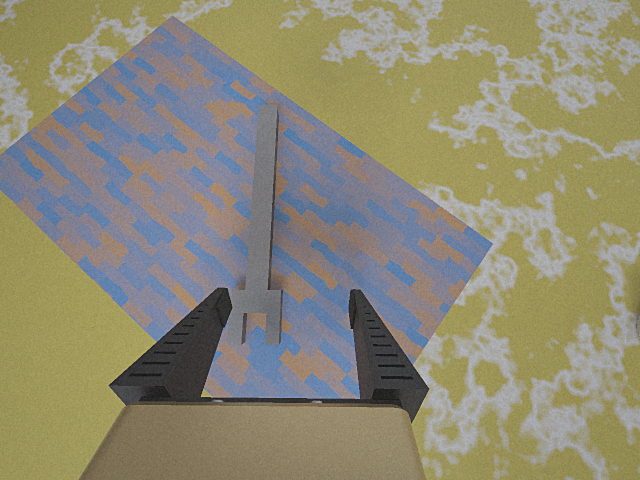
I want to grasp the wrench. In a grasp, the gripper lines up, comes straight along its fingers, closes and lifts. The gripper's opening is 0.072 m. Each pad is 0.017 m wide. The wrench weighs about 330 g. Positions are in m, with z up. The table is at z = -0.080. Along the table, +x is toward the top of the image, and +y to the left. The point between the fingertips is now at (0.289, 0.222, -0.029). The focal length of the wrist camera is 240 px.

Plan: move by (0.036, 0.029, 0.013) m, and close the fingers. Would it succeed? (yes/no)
no

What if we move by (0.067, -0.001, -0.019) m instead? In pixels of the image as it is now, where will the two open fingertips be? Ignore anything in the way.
(248, 204) and (345, 205)

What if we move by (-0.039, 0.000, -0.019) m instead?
(236, 358) and (347, 359)

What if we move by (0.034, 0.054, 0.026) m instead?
(115, 232) and (252, 234)

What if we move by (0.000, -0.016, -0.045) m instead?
(270, 296) and (361, 297)
